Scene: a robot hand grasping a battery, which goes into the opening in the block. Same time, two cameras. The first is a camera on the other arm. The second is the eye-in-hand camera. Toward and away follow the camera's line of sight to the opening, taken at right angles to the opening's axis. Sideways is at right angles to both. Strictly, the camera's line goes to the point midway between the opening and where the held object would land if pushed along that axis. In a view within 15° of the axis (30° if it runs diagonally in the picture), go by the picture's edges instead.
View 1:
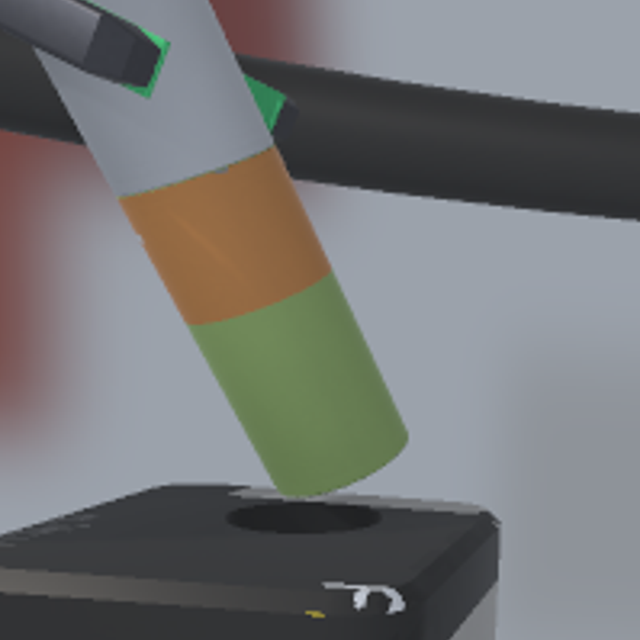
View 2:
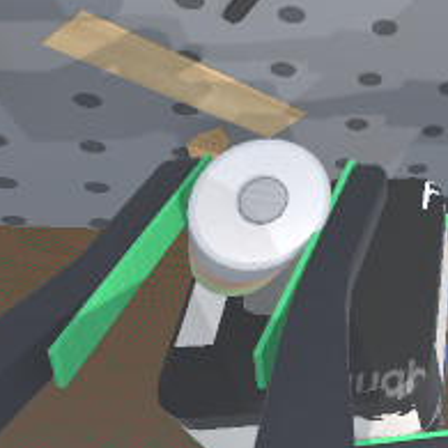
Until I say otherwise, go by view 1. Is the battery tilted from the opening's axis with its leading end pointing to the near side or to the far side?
far side
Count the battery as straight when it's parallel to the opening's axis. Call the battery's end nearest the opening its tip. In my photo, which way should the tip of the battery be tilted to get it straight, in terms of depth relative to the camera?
Toward the camera
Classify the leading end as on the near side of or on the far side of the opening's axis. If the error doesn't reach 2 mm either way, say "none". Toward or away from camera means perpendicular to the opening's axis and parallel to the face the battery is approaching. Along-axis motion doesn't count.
far side
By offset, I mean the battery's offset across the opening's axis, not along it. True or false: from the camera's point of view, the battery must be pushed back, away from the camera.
False
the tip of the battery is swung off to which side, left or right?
right
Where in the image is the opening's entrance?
(305, 516)
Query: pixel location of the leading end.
(344, 462)
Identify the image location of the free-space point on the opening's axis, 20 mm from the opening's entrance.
(309, 316)
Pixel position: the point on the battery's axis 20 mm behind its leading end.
(255, 286)
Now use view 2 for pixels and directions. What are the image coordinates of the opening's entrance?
(281, 270)
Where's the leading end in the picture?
(240, 249)
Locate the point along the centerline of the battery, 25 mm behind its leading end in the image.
(249, 230)
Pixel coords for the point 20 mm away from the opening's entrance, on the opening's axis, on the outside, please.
(253, 212)
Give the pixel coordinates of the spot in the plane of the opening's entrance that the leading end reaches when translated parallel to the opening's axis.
(247, 262)
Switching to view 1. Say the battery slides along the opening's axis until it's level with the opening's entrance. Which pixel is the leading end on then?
(343, 507)
